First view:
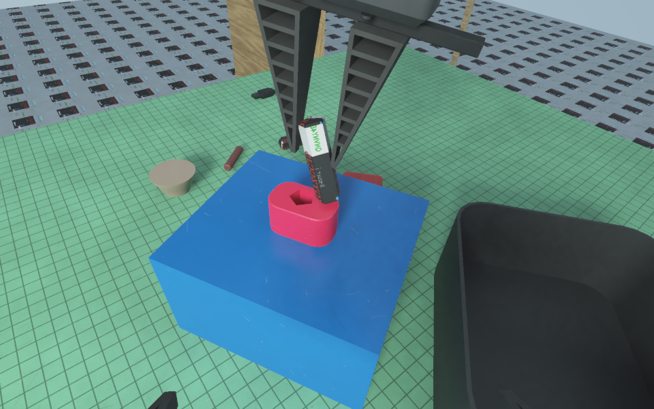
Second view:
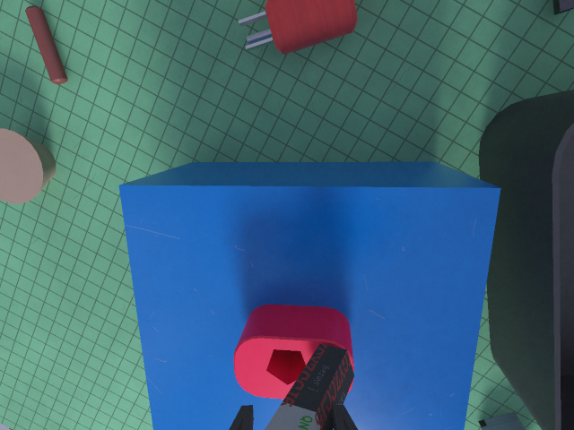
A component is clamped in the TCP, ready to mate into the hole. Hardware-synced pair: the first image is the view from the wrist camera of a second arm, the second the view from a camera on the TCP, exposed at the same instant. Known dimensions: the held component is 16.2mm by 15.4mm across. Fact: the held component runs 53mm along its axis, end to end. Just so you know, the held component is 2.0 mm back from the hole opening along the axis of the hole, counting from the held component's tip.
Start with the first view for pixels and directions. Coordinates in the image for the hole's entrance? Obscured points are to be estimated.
(302, 197)
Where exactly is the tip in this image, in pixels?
(329, 198)
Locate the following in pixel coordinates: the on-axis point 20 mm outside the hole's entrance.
(302, 173)
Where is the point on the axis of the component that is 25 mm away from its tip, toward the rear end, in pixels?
(321, 164)
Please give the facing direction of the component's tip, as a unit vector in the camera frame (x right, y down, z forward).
[0.20, 0.83, 0.53]
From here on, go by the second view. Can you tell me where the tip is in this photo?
(333, 361)
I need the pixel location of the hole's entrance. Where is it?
(287, 366)
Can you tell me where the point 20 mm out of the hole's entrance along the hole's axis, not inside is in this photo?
(280, 406)
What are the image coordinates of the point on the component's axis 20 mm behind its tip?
(315, 395)
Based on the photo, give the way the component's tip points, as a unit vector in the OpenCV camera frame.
[0.41, -0.19, 0.89]
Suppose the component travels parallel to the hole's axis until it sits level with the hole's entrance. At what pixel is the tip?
(333, 358)
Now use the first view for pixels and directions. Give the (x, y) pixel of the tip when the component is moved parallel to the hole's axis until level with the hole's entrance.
(329, 200)
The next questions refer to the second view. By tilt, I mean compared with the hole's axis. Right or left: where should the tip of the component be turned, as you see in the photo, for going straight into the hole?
left
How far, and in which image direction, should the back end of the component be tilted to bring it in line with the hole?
17° to the right
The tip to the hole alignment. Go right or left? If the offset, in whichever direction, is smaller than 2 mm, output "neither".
Left
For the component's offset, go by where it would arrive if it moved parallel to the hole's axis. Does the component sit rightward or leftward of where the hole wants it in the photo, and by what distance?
Rightward, 17.0 mm
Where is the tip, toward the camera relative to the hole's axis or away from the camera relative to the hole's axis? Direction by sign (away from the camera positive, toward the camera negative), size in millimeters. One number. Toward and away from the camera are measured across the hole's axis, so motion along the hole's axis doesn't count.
-5.9
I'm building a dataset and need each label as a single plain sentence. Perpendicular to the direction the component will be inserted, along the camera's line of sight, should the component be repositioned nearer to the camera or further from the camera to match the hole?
It should be repositioned further from the camera.
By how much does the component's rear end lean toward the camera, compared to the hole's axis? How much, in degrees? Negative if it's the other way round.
+3
